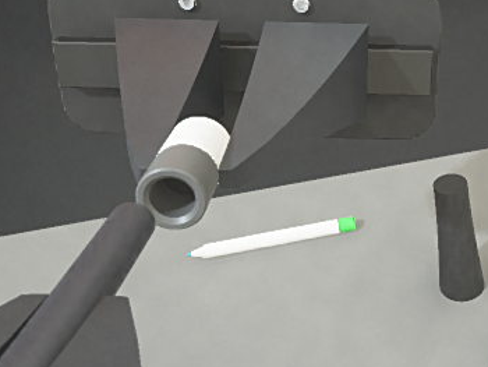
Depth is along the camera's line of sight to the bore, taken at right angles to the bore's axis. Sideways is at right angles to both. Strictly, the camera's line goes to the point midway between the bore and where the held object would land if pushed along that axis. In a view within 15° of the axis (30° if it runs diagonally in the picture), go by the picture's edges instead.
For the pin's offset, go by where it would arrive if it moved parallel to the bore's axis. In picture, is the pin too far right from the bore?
No
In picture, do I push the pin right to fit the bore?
Yes
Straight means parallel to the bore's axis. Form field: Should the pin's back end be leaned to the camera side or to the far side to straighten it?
The back end should be leaned 2° to the far side.
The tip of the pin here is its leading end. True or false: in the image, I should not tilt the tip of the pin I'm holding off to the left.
False
